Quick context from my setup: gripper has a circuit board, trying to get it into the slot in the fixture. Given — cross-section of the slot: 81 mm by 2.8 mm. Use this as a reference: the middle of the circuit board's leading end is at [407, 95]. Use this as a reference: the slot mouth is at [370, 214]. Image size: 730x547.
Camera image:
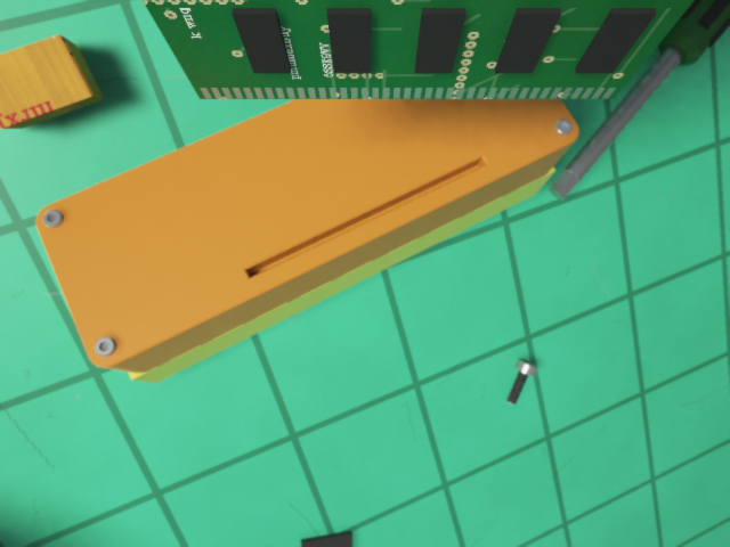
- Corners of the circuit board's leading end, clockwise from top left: [210, 92], [604, 92], [604, 99], [209, 99]
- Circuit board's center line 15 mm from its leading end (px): [412, 45]
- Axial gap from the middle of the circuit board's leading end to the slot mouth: 60.8 mm
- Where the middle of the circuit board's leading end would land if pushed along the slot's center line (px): [385, 210]
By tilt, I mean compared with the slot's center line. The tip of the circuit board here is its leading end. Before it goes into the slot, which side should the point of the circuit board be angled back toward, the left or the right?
It should be angled back toward the left.
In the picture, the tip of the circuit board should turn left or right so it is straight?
left
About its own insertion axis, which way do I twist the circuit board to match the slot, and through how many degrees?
Counterclockwise, through 28 degrees.
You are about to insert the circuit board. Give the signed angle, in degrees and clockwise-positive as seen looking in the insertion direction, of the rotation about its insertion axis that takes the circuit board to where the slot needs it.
-28°
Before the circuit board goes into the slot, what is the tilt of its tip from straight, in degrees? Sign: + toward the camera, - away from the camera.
-2°
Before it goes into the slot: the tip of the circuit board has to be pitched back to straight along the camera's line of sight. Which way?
Toward the lens
